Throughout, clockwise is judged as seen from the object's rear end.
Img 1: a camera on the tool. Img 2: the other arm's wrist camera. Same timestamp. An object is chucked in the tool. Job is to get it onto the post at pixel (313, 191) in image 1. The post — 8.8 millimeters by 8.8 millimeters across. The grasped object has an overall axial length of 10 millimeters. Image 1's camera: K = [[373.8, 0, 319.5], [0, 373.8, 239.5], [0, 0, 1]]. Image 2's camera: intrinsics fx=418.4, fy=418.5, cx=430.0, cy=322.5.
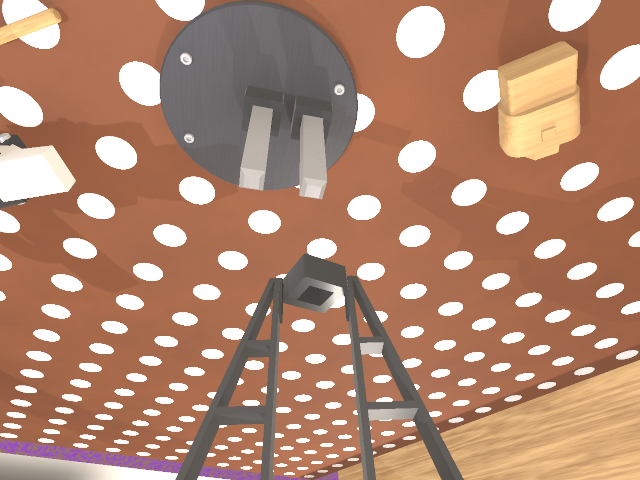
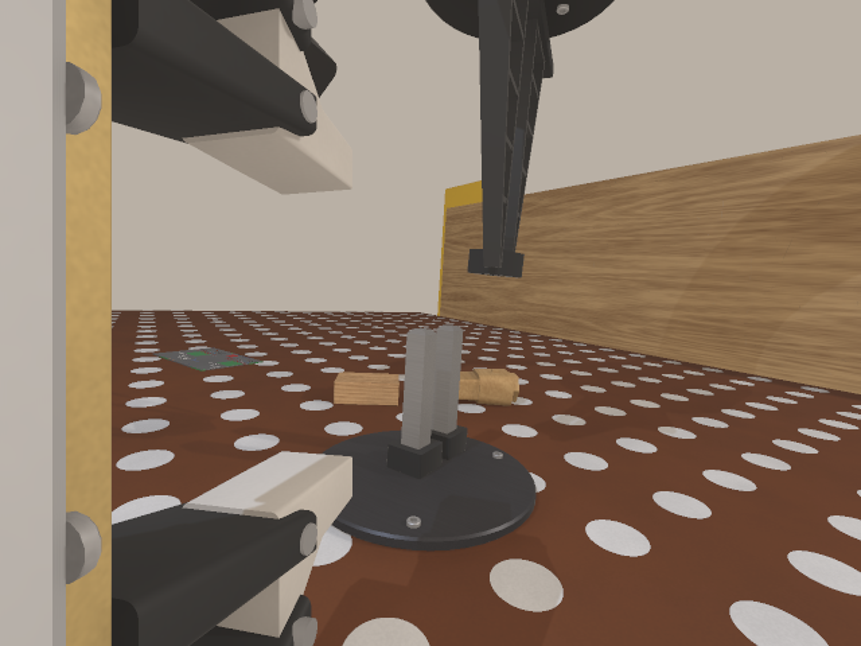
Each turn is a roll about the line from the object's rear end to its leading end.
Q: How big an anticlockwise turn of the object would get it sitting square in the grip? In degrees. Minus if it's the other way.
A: 30
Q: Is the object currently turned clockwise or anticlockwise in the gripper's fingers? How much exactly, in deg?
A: Clockwise, 30°
